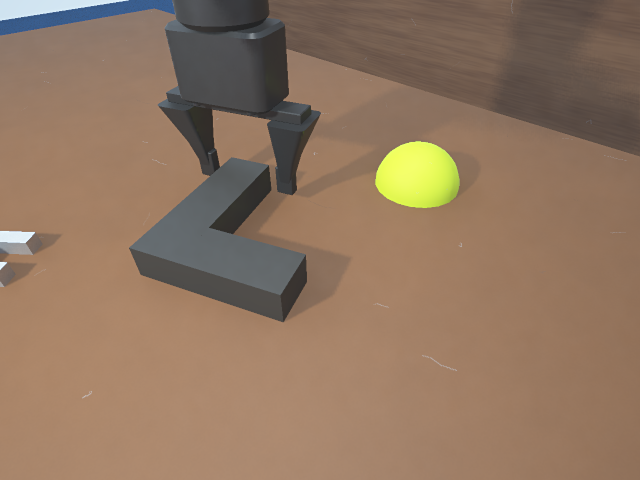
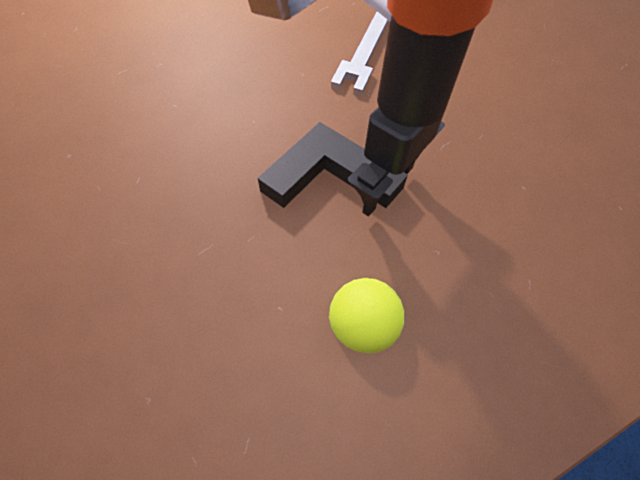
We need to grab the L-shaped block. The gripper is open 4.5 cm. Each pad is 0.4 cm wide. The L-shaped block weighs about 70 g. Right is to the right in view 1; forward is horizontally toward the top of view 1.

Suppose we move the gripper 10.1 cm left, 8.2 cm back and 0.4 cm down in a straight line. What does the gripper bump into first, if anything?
The L-shaped block
